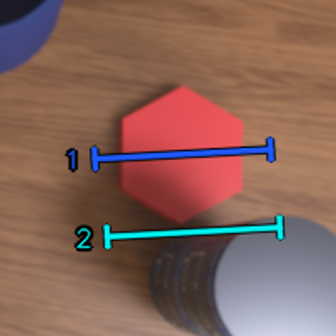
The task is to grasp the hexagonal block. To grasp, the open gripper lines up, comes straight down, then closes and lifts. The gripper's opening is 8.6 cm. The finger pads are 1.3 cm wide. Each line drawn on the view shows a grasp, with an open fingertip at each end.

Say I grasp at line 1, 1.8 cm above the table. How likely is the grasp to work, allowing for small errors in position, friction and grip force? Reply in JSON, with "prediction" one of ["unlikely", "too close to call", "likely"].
{"prediction": "unlikely"}
